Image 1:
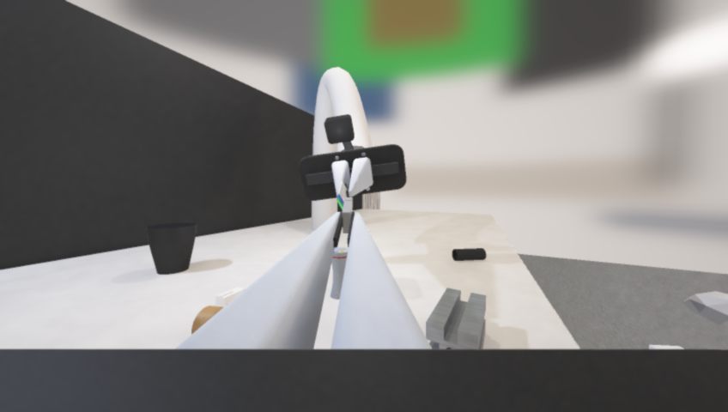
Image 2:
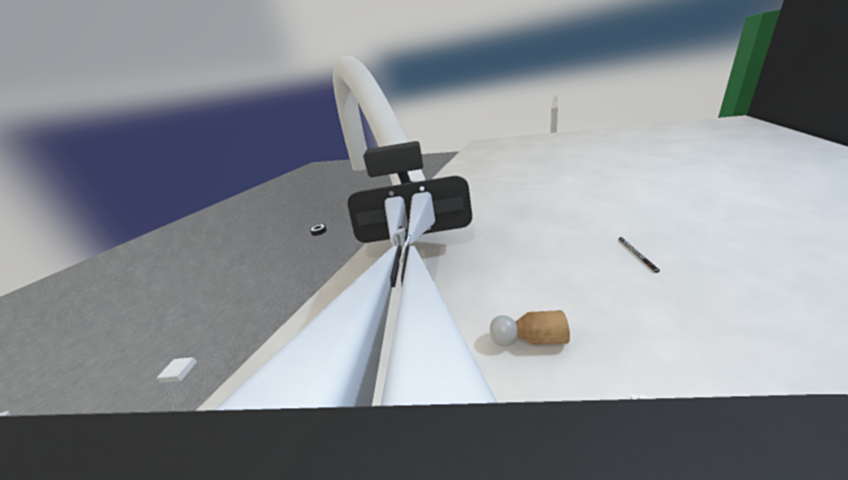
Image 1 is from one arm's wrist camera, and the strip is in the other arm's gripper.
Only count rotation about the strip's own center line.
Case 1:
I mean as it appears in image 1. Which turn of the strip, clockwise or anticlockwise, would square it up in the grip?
Clockwise
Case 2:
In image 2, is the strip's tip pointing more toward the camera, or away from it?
Away
